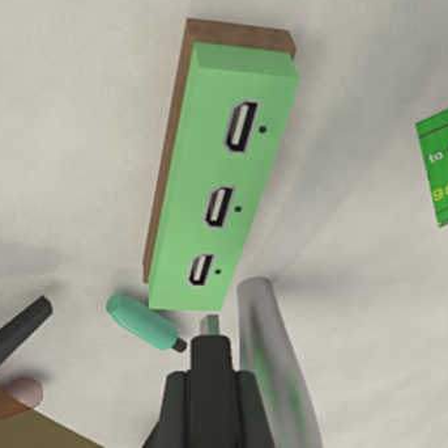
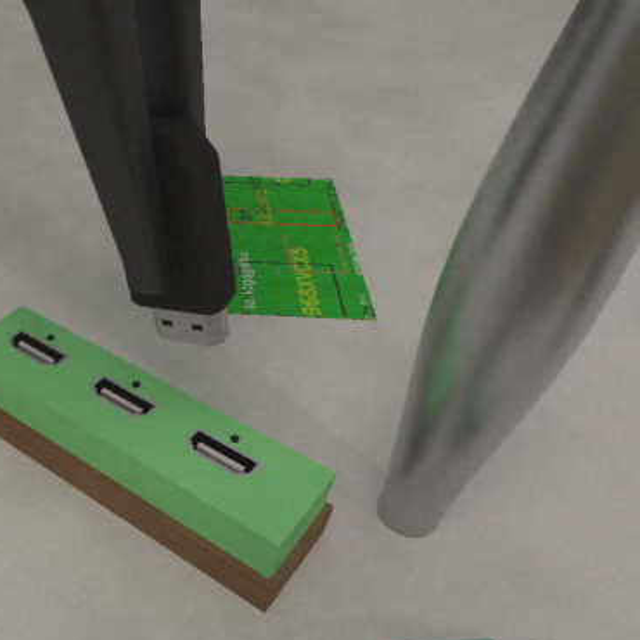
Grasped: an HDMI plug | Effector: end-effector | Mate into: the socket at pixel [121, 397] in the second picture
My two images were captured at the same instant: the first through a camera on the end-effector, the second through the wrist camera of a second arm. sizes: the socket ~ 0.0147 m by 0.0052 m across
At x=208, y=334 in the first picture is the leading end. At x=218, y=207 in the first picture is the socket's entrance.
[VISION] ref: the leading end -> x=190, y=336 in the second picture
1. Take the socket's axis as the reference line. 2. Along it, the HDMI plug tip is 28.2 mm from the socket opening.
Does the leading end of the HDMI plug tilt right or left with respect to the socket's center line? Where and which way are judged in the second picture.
right
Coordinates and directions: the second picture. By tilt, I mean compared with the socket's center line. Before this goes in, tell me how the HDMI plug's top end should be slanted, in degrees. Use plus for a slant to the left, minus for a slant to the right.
-14°
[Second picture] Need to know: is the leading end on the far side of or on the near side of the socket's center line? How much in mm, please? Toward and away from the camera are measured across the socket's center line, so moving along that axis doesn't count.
near side, 11 mm
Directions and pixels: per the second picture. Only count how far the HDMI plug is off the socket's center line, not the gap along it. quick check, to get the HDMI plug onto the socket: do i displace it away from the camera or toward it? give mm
away from the camera, 11 mm
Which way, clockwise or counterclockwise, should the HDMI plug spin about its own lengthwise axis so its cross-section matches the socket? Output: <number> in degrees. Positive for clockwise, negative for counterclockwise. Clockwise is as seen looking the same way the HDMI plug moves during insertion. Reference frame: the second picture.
9
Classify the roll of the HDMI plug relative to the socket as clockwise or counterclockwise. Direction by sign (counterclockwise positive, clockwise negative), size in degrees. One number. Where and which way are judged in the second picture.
9
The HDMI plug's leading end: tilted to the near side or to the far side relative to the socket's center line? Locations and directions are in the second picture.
near side
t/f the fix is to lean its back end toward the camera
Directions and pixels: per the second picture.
true
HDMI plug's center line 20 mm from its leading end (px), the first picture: x=211, y=395
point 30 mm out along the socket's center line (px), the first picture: x=232, y=300
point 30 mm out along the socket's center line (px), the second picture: x=125, y=289
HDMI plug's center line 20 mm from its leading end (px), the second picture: x=173, y=243
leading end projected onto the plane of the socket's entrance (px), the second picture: x=178, y=438
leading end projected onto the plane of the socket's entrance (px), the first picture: x=199, y=249
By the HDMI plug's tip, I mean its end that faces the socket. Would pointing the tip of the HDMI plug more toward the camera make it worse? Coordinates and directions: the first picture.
No
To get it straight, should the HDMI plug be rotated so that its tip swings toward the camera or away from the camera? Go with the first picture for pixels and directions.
Toward the camera
